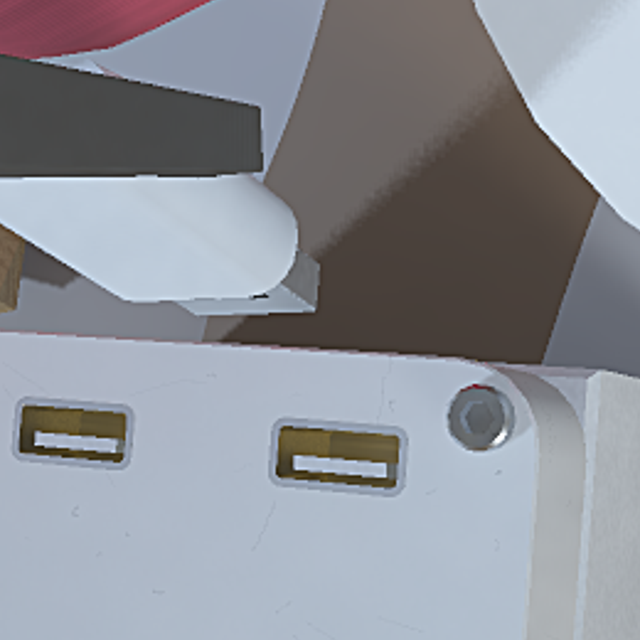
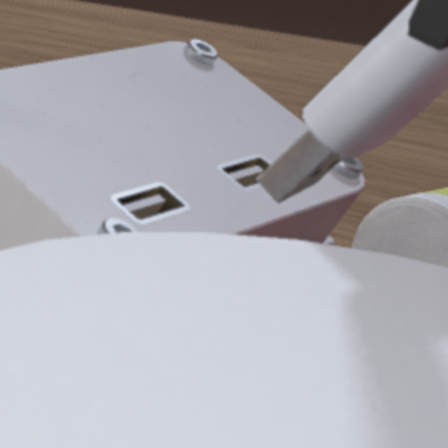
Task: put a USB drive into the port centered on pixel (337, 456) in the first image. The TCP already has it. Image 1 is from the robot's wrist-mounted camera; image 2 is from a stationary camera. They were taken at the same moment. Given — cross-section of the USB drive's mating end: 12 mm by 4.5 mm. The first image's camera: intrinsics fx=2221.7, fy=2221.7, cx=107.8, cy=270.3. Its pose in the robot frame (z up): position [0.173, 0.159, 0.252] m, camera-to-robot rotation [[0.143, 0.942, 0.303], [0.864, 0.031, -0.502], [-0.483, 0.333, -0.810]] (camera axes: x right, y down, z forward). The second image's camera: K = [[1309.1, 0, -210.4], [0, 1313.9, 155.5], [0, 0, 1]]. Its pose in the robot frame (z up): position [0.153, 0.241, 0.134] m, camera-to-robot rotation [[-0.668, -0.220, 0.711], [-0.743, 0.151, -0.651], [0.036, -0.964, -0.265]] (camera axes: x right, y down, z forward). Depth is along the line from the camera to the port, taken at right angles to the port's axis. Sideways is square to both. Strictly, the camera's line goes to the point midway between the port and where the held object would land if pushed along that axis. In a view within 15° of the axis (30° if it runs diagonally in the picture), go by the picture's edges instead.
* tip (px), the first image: (257, 290)
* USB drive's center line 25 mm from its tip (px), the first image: (130, 200)
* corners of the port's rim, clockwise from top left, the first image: (279, 425), (400, 435), (396, 489), (275, 477)
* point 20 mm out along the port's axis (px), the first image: (244, 448)
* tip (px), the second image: (285, 182)
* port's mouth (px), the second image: (150, 202)
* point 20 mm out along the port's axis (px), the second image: (216, 97)
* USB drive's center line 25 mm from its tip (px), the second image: (415, 59)
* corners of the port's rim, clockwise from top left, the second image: (114, 199), (162, 185), (186, 206), (139, 221)
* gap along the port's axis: 15.4 mm
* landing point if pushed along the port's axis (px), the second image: (230, 262)
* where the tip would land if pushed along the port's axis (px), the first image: (327, 306)
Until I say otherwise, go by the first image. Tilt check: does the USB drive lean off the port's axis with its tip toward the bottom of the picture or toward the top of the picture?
down
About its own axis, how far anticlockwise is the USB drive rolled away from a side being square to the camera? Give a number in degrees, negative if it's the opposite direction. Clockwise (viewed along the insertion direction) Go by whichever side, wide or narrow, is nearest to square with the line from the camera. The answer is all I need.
34
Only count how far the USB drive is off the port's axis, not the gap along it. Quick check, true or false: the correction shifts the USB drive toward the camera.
True
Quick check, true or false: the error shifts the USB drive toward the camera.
False
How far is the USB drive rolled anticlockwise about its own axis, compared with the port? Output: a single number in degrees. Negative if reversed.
5
